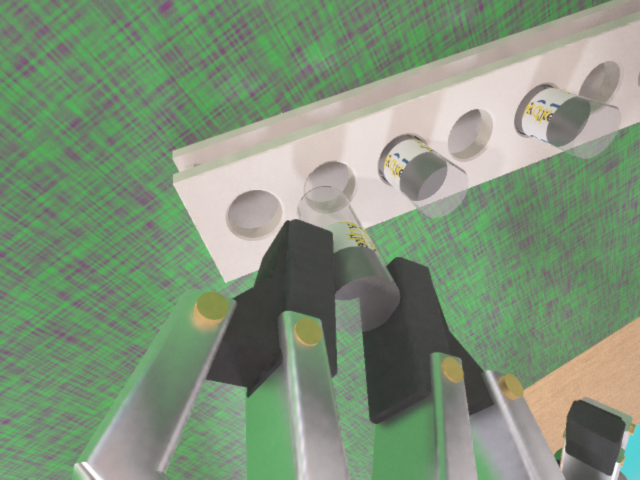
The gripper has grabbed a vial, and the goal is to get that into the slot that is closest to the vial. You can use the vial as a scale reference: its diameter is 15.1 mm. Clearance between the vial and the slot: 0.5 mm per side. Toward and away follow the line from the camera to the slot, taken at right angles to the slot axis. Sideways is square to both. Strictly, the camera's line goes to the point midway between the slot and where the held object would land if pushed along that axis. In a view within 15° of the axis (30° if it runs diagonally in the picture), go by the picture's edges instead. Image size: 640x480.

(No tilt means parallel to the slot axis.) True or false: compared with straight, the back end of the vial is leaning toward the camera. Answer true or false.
true
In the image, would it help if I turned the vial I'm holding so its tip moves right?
No
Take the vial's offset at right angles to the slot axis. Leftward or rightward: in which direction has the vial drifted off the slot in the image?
Leftward
